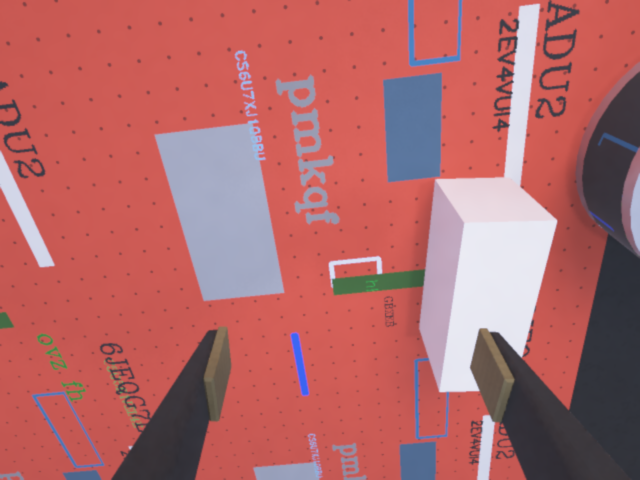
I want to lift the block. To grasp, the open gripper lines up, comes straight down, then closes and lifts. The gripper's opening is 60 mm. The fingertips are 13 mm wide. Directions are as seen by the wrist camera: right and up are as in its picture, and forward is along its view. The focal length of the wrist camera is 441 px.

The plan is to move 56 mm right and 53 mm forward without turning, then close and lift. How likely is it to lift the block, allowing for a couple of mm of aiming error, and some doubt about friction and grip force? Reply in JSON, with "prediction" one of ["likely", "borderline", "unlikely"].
{"prediction": "borderline"}

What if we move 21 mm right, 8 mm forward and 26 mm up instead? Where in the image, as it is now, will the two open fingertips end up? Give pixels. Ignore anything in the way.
(317, 238) and (543, 240)
